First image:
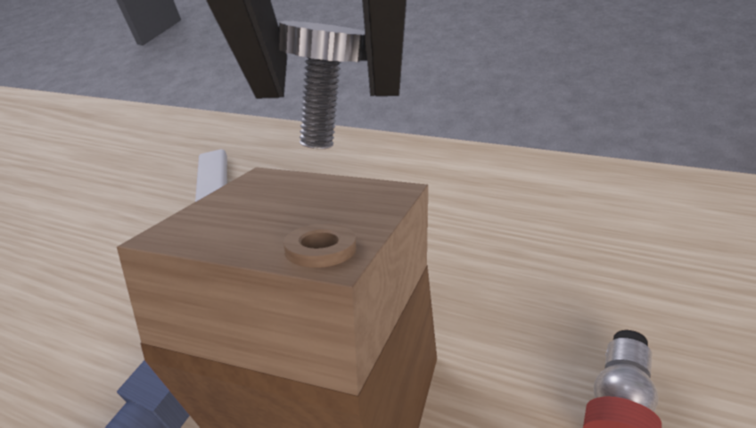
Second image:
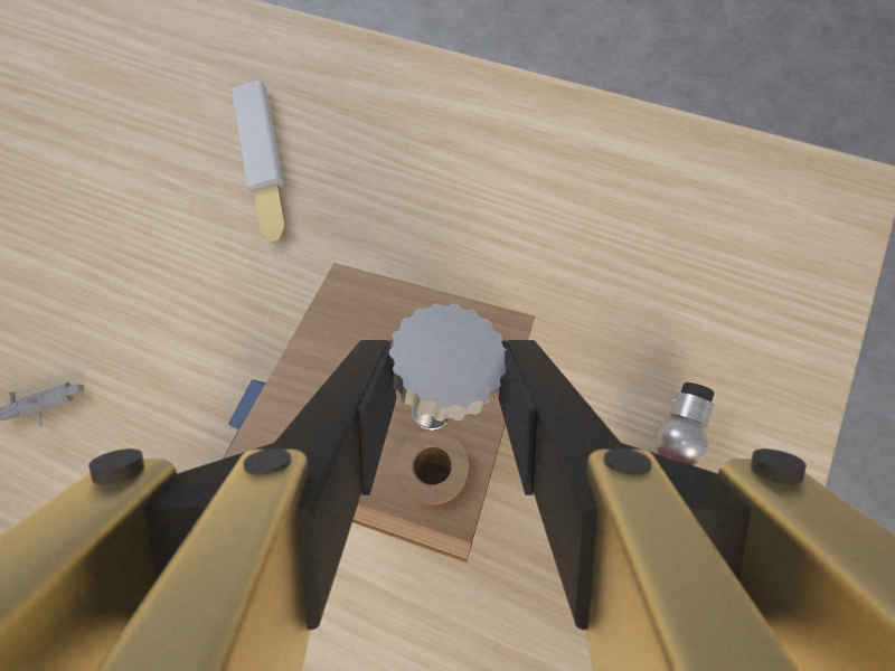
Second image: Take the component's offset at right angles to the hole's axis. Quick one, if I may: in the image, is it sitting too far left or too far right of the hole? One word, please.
right
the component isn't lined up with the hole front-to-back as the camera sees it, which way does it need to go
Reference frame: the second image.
forward, toward the camera
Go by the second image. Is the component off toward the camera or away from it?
away
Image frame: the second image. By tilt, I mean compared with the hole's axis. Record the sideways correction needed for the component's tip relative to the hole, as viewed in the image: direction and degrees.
Right, 8°
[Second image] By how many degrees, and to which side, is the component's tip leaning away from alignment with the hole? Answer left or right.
8 degrees, left
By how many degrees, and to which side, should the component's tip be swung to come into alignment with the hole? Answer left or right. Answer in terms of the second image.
8 degrees, right
